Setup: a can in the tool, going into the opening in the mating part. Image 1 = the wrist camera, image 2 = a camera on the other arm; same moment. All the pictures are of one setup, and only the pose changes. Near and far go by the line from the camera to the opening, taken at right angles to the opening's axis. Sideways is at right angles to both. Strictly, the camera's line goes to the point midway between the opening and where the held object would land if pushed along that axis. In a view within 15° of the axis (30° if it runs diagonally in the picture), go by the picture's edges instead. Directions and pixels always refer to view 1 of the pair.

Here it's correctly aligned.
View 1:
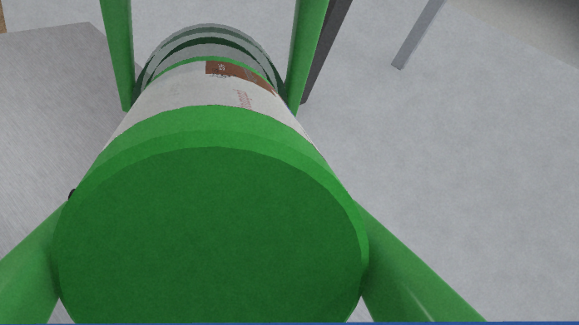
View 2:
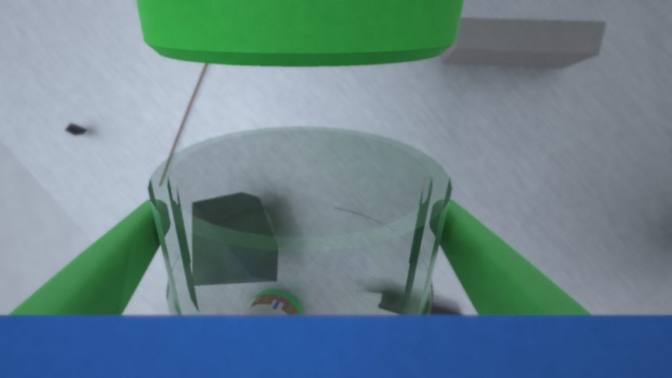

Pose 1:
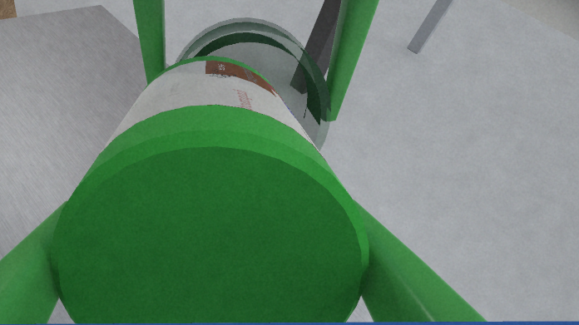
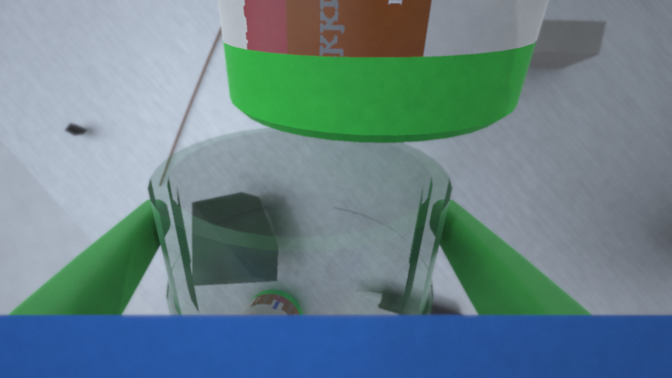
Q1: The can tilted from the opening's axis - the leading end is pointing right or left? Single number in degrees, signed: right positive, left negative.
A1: -1

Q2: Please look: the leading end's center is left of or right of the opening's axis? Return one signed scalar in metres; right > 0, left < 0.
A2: -0.015

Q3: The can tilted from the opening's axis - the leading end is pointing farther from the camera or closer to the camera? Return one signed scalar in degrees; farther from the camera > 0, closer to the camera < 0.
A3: 2
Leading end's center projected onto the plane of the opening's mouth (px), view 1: x=210, y=125

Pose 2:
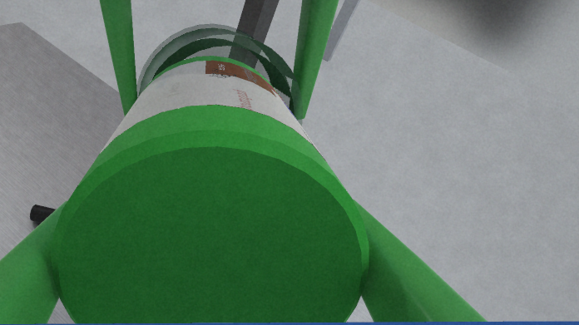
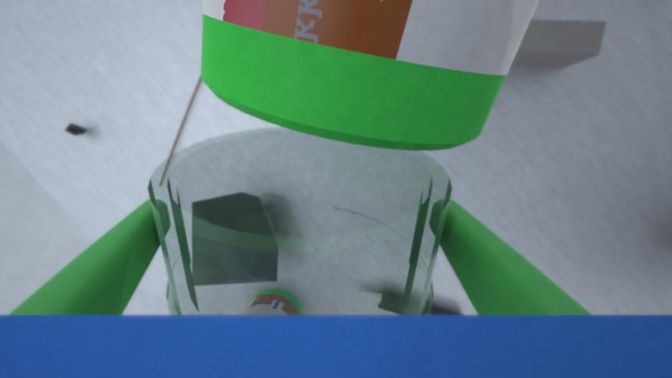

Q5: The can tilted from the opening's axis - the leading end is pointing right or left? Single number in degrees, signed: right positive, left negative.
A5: 8

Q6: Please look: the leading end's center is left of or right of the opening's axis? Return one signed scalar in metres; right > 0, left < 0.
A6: -0.008

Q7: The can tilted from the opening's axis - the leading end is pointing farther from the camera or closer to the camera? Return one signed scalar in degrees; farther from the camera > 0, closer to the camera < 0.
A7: 5
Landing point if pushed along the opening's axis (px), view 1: x=203, y=127

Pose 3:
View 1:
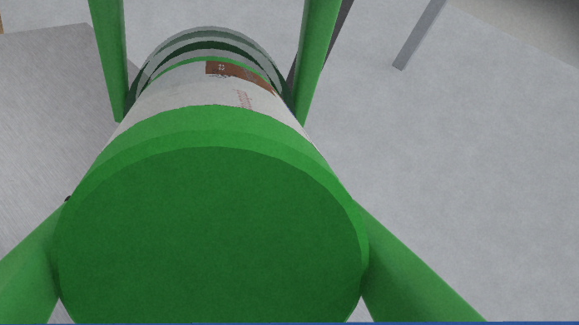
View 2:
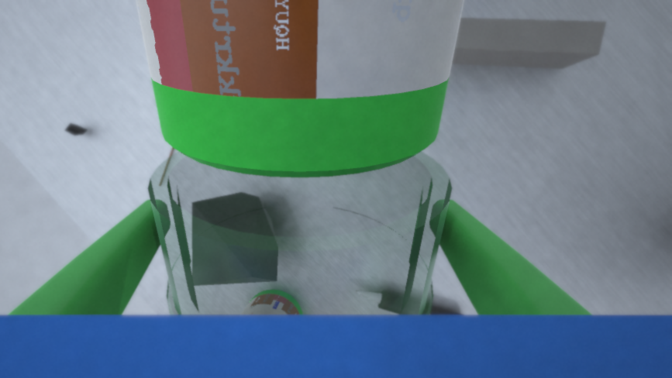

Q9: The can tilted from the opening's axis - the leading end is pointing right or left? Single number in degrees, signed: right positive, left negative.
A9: 0

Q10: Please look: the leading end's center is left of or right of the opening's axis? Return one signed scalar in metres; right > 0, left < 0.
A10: 0.000

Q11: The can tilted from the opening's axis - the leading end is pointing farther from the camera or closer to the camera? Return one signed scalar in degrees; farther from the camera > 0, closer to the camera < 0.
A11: 0

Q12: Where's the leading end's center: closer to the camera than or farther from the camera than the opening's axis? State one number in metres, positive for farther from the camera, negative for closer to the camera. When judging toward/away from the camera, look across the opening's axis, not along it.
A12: 0.000
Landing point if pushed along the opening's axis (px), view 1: x=209, y=131
